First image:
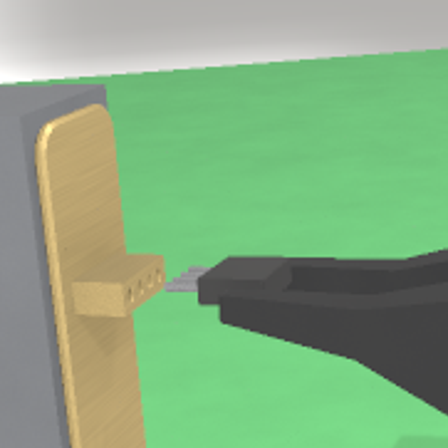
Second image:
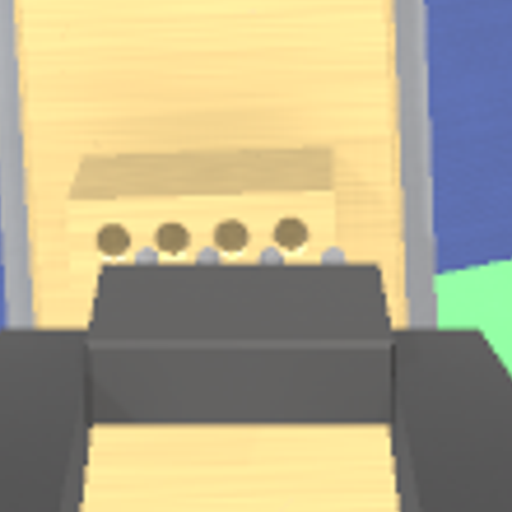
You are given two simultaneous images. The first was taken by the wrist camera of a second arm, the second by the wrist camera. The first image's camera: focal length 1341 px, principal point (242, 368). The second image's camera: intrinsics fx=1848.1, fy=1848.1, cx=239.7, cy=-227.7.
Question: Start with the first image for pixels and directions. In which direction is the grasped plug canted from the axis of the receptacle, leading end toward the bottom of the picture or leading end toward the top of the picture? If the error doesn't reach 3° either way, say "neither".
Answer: neither

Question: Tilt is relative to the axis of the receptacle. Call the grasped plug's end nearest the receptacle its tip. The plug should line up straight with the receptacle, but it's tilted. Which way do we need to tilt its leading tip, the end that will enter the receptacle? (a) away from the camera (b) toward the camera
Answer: a

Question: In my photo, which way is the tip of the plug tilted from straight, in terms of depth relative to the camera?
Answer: Toward the camera

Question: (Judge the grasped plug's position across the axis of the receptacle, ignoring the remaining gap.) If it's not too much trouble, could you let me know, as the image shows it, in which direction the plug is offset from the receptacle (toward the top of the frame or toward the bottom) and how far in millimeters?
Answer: Toward the top of the frame, 1.7 mm

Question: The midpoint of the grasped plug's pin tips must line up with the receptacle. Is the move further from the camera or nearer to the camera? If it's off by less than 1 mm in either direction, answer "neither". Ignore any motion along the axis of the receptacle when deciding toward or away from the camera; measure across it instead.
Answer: nearer

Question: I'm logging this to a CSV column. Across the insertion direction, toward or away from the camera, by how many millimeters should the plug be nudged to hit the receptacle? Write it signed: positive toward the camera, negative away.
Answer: 3.2

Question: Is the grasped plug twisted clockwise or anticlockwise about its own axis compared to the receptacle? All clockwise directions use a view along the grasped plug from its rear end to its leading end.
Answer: clockwise
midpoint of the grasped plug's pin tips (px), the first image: (177, 278)
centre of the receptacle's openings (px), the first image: (144, 284)
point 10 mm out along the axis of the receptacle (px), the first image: (185, 286)
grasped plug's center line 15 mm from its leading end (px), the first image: (240, 280)
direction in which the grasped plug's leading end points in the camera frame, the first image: [-0.95, -0.05, 0.32]
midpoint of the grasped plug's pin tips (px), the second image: (240, 258)
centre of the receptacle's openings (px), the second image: (201, 239)
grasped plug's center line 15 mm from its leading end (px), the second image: (240, 333)
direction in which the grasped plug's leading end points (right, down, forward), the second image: [0.00, -0.11, 0.99]
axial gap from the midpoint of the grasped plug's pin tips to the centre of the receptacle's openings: 6.7 mm
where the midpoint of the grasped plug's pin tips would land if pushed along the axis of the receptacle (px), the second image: (242, 230)
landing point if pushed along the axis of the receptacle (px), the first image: (151, 277)
